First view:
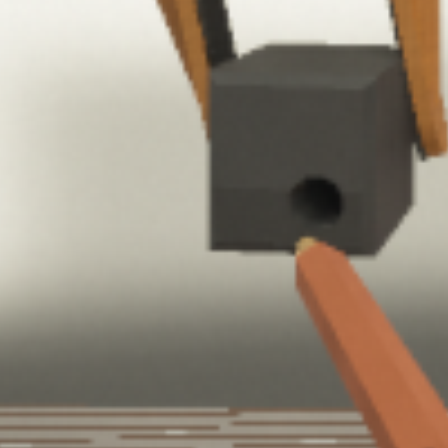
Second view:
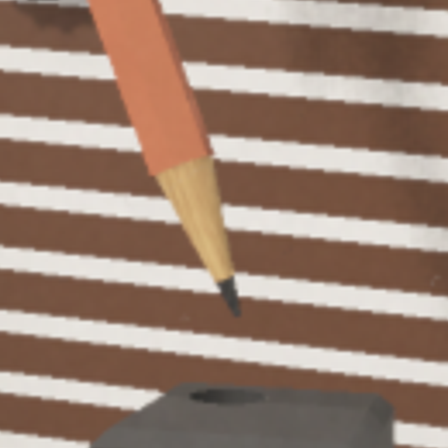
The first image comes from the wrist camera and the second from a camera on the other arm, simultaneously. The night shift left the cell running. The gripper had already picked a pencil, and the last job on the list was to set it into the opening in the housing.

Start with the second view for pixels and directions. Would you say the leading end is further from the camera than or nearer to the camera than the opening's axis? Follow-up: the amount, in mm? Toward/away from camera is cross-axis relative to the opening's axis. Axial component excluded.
Further, 3 mm

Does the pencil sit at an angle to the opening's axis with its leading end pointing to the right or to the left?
Right

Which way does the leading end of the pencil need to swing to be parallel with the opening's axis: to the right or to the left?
Left

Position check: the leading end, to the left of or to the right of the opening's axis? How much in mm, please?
Right, 1 mm

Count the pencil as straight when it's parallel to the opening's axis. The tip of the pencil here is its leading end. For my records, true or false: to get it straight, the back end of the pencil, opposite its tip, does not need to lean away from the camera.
True

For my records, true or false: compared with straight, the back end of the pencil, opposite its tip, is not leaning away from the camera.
False
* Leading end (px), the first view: (301, 237)
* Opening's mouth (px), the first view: (315, 203)
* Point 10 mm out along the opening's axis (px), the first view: (299, 219)
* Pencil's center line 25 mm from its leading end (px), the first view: (330, 287)
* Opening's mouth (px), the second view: (228, 396)
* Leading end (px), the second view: (237, 316)
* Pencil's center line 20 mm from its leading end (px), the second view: (172, 134)
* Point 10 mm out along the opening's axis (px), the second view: (229, 298)
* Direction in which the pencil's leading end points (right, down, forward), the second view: [0.34, 0.94, 0.01]
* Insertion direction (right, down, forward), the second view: [-0.02, 0.99, 0.10]
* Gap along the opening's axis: 8 mm
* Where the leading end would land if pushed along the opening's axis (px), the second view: (236, 391)
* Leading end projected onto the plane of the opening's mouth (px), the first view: (314, 224)
